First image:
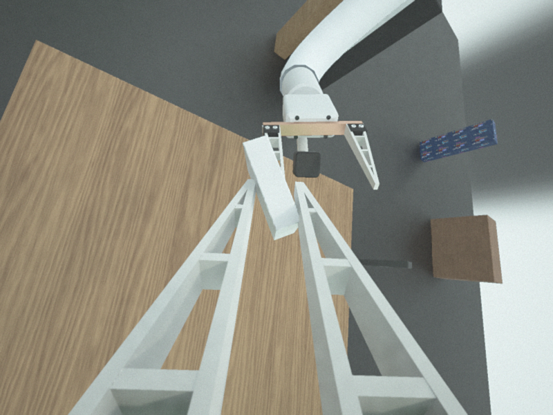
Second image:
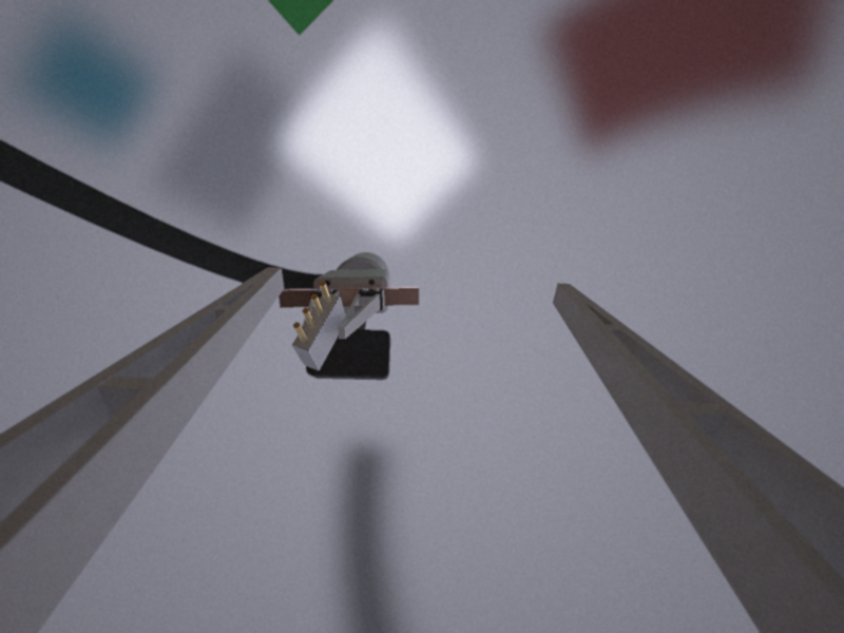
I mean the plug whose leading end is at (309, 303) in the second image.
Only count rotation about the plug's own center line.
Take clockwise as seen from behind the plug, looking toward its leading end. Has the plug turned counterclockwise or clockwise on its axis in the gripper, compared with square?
Counterclockwise
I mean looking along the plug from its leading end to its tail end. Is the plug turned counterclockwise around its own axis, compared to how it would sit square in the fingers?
No
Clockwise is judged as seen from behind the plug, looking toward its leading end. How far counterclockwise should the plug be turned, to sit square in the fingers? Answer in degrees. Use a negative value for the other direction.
-23.1
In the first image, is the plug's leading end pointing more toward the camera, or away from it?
Away
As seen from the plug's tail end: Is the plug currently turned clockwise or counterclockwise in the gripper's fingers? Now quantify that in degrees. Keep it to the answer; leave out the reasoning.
Counterclockwise, 23.1°
